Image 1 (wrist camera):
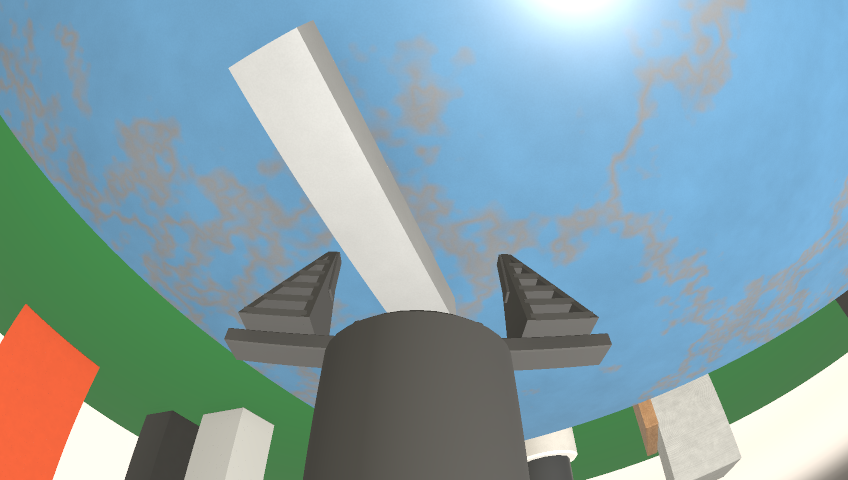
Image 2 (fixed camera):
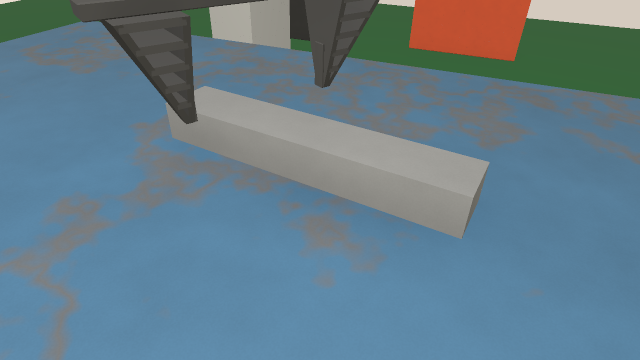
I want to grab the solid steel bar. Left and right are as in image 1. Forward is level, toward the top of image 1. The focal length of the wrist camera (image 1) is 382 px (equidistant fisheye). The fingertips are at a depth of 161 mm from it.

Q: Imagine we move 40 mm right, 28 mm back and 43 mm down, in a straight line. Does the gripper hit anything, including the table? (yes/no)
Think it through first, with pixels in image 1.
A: Path of the gripper's tip: (419, 258) to (491, 243)
Height above the table: 45 mm to 2 mm
After 34 mm, a finger hits the solid steel bar at (393, 253).
Answer: yes
